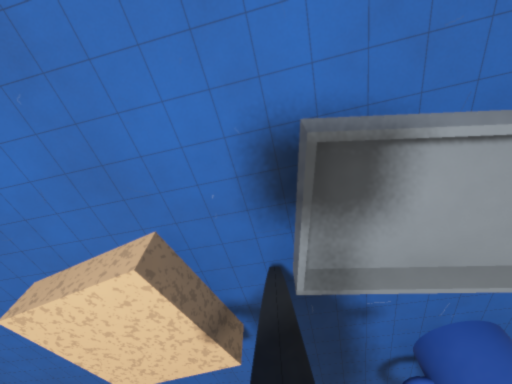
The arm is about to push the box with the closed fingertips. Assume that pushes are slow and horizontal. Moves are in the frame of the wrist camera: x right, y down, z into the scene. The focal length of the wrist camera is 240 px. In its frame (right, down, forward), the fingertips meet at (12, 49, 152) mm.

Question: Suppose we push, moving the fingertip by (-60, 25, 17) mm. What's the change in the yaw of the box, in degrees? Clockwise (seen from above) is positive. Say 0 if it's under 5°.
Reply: 0

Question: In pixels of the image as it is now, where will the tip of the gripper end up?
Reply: (187, 297)

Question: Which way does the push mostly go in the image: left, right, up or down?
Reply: left

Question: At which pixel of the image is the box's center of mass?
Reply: (137, 323)

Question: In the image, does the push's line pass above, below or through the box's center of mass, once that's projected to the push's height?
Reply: Through it

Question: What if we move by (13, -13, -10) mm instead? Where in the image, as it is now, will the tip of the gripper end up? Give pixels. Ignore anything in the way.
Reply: (298, 253)

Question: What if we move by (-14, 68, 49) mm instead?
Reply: (253, 331)

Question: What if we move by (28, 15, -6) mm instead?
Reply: (320, 297)
